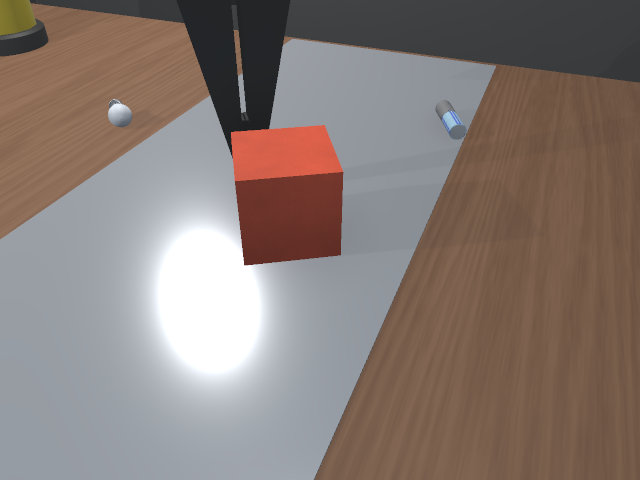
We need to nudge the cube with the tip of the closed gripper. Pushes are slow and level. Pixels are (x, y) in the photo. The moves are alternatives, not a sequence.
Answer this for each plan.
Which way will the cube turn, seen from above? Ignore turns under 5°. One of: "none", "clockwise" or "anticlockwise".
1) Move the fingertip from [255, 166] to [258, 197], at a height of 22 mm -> anticlockwise
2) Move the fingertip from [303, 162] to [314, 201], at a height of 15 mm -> clockwise
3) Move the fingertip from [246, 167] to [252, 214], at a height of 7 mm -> anticlockwise
